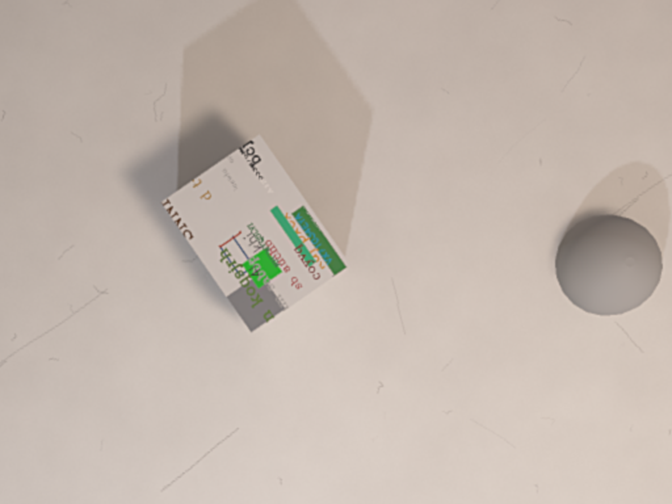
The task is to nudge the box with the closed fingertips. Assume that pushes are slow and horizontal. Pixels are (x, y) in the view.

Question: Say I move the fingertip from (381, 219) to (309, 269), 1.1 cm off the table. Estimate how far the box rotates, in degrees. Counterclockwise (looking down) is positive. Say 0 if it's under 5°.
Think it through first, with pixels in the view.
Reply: In the view, it goes mostly left.
The center of mass is at (257, 238).
The push's line passes below the center of mass.
Pushing left, below the center of mass, turns it clockwise.
Answer: -25
